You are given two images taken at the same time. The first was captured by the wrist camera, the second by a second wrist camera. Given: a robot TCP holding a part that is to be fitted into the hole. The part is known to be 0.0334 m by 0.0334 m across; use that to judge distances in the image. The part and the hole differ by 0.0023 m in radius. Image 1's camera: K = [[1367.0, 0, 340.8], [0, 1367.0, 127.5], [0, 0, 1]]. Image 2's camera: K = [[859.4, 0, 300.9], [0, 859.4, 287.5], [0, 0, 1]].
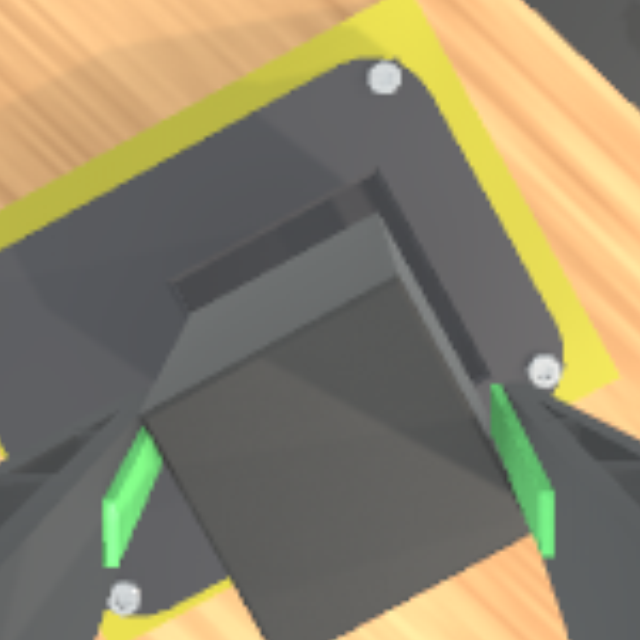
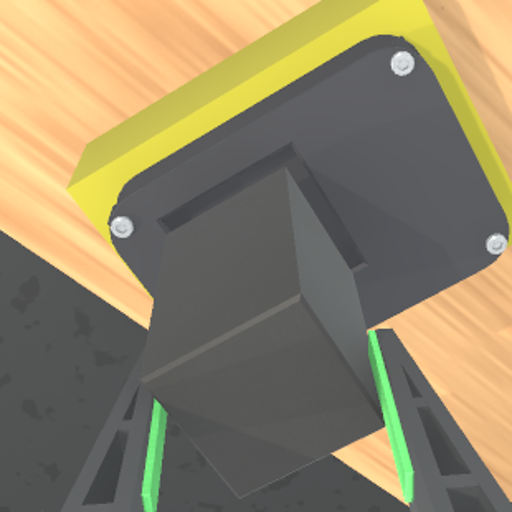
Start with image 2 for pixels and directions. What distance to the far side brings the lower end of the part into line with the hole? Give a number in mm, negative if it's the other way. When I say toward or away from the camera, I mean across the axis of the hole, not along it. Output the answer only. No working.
2.0
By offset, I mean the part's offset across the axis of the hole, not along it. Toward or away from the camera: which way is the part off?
Toward the camera
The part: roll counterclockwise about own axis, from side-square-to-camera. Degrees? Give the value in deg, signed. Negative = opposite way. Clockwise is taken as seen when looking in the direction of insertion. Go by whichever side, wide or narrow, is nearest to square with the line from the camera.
29.1
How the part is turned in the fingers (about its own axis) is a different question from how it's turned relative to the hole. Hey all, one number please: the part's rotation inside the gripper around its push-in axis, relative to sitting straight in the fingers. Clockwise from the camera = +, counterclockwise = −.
-27.4°
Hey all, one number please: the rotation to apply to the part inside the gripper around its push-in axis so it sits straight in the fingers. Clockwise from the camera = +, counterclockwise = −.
27.4°
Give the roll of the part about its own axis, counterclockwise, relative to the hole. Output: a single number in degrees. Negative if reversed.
0.0
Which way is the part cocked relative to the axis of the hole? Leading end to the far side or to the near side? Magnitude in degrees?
Far side, 0.1°
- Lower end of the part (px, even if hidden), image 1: [335, 353]
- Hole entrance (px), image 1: [329, 329]
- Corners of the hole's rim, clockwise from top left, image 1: [173, 284], [374, 174], [484, 374], [283, 482]
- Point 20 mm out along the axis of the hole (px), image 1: [328, 355]
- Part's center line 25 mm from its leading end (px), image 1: [336, 392]
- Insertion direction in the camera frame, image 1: [0.00, -0.05, 1.00]
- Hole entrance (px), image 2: [264, 243]
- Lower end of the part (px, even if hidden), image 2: [261, 253]
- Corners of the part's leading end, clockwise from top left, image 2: [170, 234], [283, 169], [348, 271], [240, 329]
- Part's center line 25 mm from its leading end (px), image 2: [263, 303]
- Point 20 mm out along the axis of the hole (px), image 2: [267, 279]
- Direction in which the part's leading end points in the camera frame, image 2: [-0.06, -0.48, 0.88]
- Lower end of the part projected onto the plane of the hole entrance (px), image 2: [260, 236]
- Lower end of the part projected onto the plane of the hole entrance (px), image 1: [335, 341]
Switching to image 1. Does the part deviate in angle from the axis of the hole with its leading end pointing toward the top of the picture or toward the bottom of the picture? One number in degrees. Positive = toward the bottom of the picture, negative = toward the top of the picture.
-0.1
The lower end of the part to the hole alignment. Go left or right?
Left
